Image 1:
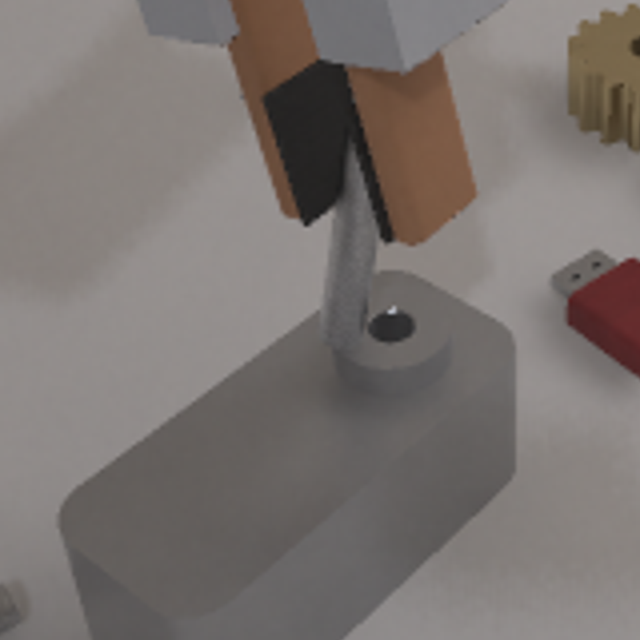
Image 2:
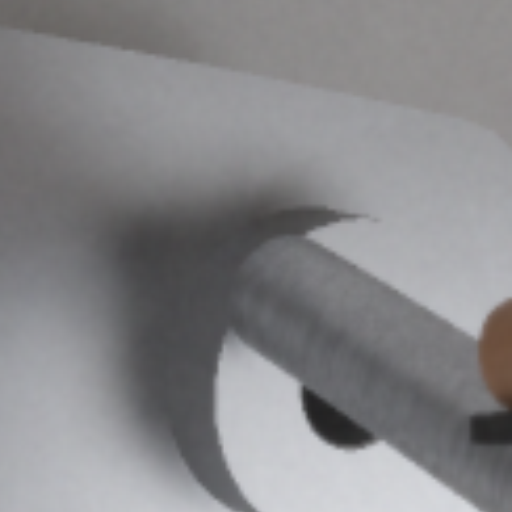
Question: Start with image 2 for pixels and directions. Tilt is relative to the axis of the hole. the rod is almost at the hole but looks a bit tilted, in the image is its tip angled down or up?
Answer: its tip is angled up.

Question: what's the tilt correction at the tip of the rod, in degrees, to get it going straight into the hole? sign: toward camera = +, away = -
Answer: -3°

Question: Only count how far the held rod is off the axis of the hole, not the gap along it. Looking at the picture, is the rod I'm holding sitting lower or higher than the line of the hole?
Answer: higher

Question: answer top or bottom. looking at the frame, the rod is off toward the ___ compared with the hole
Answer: top

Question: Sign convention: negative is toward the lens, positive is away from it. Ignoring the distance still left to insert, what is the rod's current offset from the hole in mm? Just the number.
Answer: -8
